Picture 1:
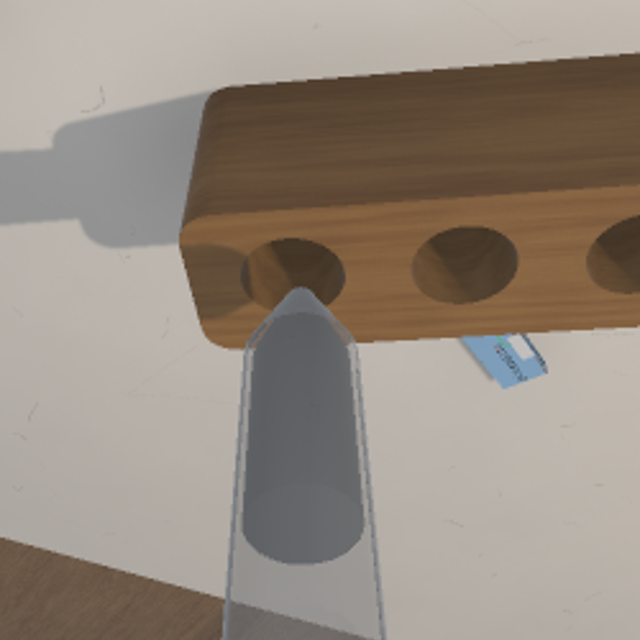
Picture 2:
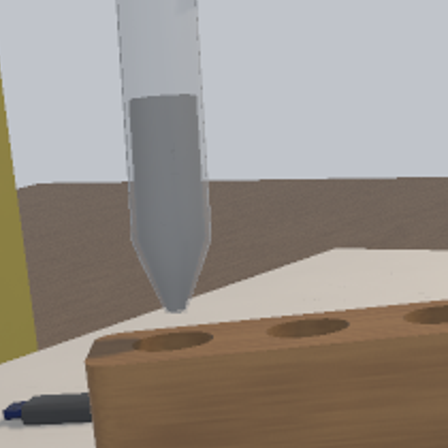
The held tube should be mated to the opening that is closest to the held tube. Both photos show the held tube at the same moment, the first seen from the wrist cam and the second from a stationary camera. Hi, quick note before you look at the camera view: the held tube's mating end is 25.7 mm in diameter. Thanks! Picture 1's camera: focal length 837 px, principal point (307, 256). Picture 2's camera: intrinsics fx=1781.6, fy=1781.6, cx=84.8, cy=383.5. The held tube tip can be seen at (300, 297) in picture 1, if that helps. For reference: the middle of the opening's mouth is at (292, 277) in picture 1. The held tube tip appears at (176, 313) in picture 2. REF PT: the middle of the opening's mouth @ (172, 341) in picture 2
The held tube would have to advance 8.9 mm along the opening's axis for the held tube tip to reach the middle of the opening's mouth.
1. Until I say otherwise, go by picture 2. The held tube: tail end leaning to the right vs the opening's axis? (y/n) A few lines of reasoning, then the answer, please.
Tip at (176, 313)
50 mm back along its center line: (166, 157)
If it were straight, that would be at (158, 158)
The difference has a component of 8.0 px to the right
At about 3.15 px/mm, that's 8.0 / 3.15 = 2.5 mm
Its tail end leans asin(2.5 / 50) = 3° that way, so its tip points to the left
So: Yes

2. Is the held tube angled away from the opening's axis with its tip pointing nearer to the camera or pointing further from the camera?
Nearer
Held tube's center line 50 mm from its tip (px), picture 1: (302, 447)
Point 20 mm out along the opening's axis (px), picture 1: (290, 335)
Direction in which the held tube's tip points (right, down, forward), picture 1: [-0.01, -0.55, 0.84]
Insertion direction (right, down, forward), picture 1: [0.01, -0.67, 0.74]
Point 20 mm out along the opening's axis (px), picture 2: (165, 280)
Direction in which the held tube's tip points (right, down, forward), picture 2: [0.07, 0.99, 0.08]
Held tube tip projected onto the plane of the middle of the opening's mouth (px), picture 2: (179, 339)
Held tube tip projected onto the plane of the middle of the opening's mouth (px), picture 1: (301, 273)
